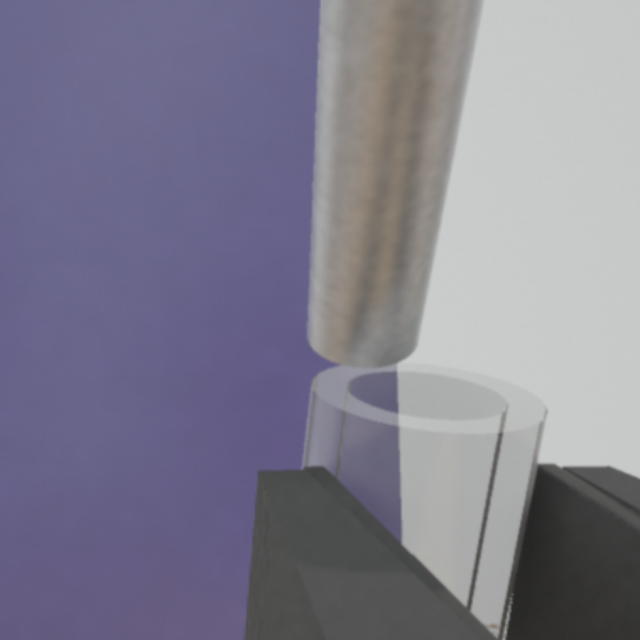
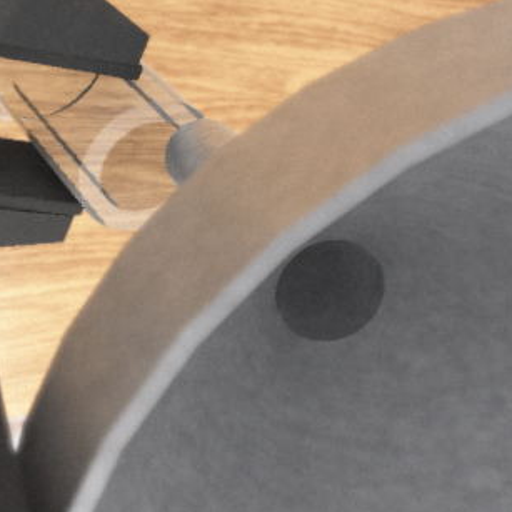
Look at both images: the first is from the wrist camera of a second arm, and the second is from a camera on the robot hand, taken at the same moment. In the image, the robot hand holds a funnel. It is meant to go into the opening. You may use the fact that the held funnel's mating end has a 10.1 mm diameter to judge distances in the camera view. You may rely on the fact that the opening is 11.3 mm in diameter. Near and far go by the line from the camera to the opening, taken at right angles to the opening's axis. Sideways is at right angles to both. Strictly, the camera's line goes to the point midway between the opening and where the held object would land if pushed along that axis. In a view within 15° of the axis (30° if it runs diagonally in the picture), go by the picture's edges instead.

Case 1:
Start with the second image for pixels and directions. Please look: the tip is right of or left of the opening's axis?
Right
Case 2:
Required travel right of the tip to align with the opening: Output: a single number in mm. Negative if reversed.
-5
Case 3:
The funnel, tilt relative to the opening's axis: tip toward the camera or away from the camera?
Away
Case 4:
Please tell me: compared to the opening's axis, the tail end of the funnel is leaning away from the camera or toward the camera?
Toward
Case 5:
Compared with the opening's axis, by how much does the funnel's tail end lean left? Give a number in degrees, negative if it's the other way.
2
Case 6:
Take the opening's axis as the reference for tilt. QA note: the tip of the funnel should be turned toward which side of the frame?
Left
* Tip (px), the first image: (362, 336)
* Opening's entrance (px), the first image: (425, 394)
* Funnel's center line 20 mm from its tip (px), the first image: (390, 86)
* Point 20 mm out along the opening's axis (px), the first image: (467, 120)
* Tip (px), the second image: (202, 155)
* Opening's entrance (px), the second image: (147, 167)
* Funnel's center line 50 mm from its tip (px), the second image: (392, 358)
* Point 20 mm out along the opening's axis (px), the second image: (241, 268)
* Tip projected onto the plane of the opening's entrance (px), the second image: (185, 139)
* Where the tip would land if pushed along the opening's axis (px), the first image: (356, 381)
